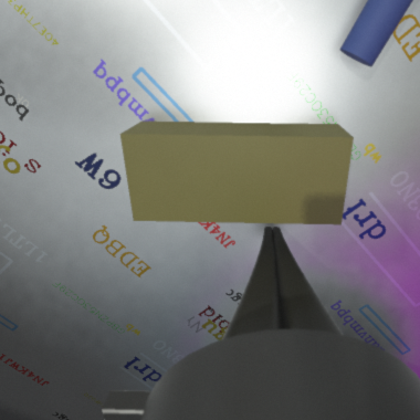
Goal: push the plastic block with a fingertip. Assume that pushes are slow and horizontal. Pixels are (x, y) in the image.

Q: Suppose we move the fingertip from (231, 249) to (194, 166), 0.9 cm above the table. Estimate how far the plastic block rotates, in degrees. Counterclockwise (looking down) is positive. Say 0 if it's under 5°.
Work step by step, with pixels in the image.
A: In the image, it goes mostly up.
The center of mass is at (238, 171).
The push's line passes left of the center of mass.
Pushing up, left of the center of mass, turns it clockwise.
Answer: -34
